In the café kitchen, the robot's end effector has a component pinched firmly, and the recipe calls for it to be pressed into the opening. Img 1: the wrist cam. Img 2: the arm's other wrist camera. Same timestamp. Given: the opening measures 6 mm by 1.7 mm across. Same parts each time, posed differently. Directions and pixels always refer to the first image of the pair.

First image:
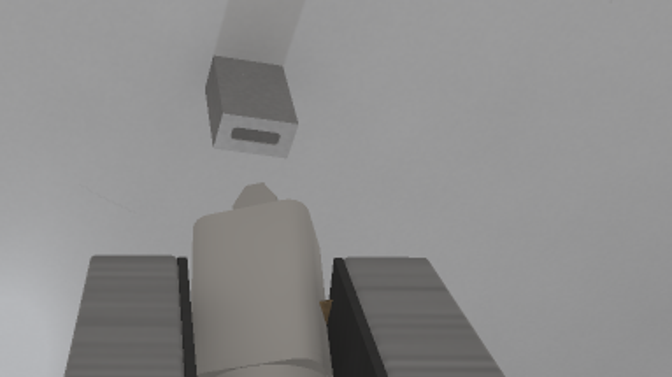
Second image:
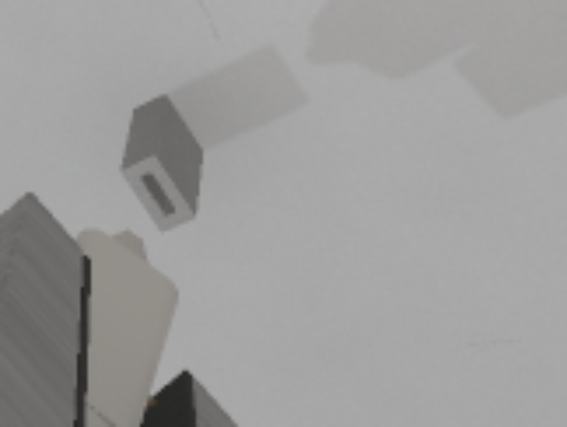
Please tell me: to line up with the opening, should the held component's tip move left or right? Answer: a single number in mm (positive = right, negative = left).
1.3
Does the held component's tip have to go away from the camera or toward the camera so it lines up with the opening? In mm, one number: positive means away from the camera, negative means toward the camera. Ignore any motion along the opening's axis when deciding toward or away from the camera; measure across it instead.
-2.0
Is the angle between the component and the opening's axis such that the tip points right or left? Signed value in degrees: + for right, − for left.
5.7
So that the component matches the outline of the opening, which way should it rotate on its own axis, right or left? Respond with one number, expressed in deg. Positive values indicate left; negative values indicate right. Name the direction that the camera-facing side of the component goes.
-28.9
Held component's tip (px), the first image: (254, 185)
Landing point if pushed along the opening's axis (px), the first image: (248, 151)
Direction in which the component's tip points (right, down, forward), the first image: [0.05, -0.71, 0.70]

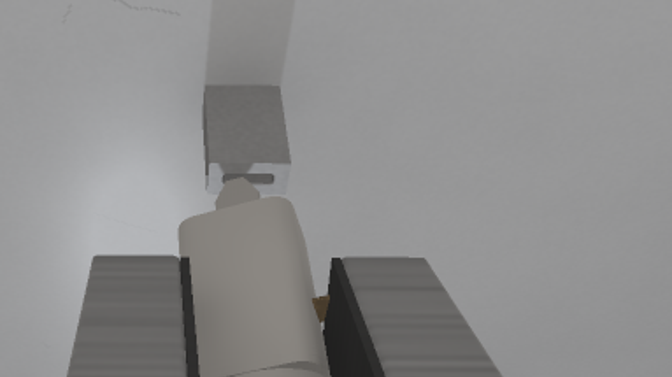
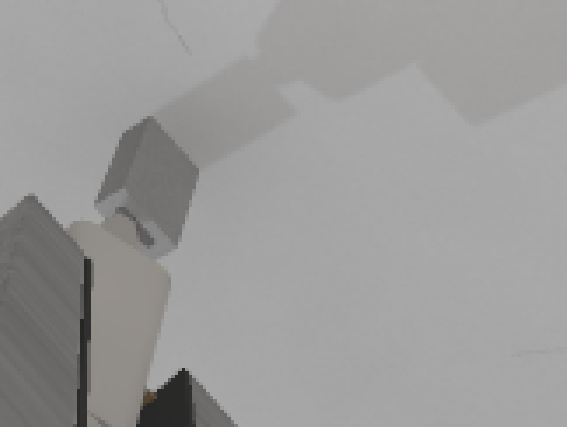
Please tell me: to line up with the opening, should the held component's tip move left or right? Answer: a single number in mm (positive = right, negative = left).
1.6
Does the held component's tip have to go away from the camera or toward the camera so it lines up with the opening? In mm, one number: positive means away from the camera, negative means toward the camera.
0.3
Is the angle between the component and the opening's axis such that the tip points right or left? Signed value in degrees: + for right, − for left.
-1.7
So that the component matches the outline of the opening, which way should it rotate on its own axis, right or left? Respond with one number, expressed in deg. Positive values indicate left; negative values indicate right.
-20.0
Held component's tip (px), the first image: (235, 180)
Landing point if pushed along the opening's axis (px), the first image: (234, 178)
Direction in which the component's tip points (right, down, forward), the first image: [-0.03, -0.74, 0.67]

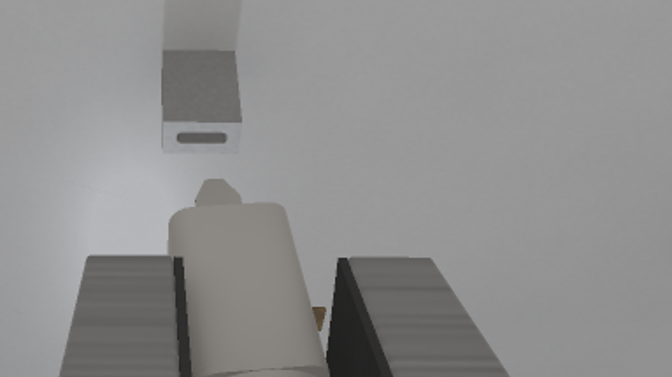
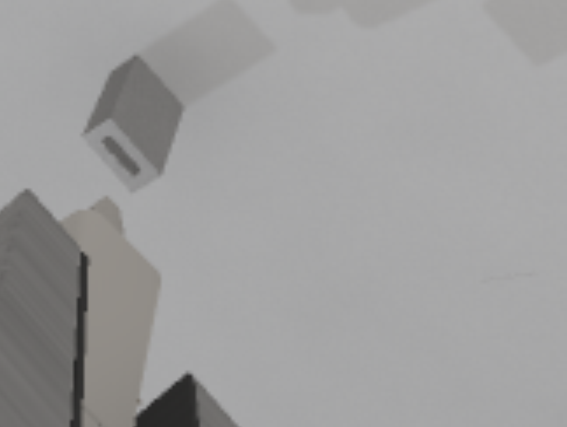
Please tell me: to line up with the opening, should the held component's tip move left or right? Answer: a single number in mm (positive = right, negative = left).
-1.1
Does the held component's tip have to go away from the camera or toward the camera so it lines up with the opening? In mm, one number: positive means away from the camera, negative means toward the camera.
-0.2
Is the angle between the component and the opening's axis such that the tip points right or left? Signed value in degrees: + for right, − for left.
-5.6
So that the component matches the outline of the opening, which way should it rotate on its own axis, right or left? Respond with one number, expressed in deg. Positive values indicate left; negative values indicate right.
0.0
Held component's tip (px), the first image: (213, 180)
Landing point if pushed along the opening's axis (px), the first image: (211, 138)
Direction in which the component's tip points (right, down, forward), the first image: [-0.10, -0.74, 0.66]

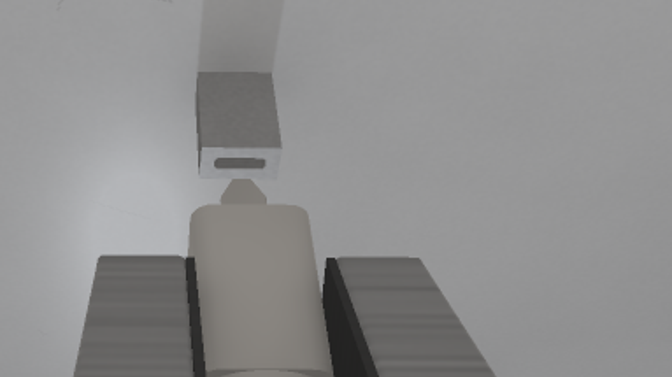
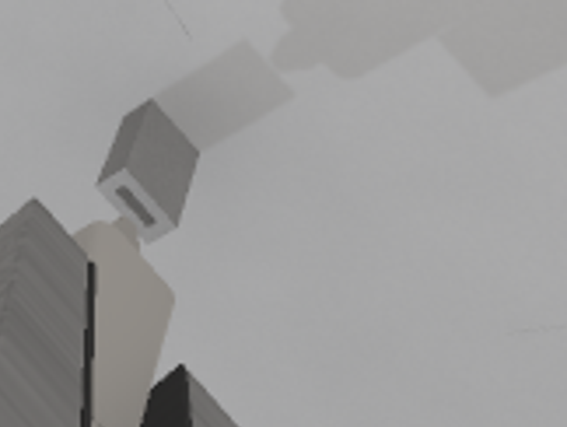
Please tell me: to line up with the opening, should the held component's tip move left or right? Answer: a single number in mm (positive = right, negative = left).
0.0
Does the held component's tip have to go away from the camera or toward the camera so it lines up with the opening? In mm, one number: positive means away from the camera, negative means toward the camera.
0.0
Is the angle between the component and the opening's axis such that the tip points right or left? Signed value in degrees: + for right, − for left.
0.0
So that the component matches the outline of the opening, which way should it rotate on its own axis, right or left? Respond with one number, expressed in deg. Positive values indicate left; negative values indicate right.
0.0
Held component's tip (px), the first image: (241, 180)
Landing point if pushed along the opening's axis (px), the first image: (240, 163)
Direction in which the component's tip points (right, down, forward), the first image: [0.00, -0.74, 0.67]

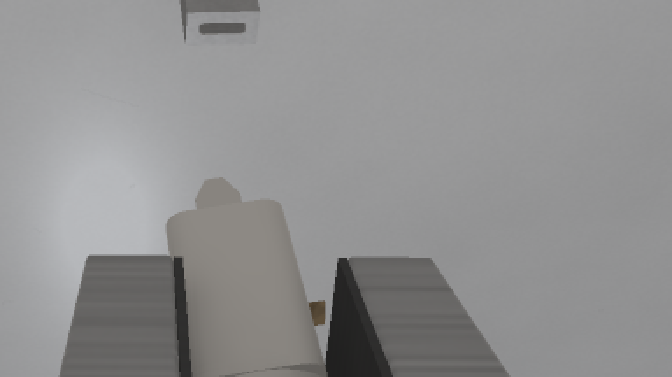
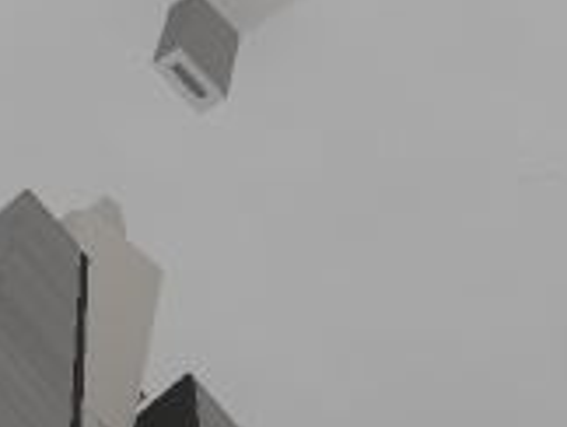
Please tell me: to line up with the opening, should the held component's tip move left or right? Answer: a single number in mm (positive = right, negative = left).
3.9
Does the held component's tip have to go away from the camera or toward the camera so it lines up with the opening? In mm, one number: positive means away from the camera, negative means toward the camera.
-3.4
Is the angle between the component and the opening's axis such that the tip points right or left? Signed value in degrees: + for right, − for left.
-2.9
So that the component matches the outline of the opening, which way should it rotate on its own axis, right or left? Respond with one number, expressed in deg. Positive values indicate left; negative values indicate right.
-7.3
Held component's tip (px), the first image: (213, 179)
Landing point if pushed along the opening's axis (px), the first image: (196, 54)
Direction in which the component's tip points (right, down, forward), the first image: [-0.11, -0.74, 0.66]

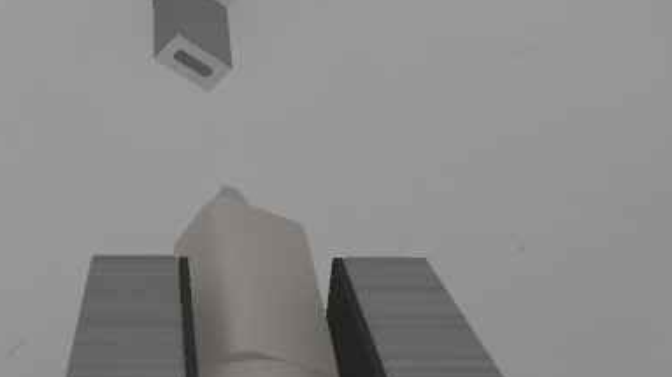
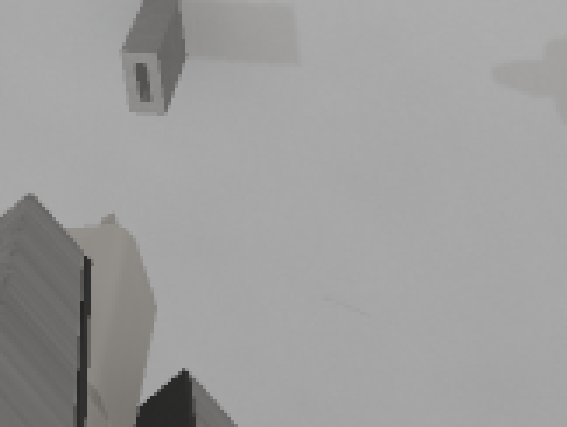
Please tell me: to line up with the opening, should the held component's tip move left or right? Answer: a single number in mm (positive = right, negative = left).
-3.7
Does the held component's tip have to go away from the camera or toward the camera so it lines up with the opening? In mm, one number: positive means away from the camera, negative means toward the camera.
-1.3
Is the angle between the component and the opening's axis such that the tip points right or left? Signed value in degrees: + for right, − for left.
-2.9
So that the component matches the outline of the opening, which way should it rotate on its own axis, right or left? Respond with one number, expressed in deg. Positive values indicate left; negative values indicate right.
-9.1
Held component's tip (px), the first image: (230, 188)
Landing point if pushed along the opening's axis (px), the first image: (221, 69)
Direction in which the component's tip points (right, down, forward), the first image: [-0.05, -0.69, 0.72]
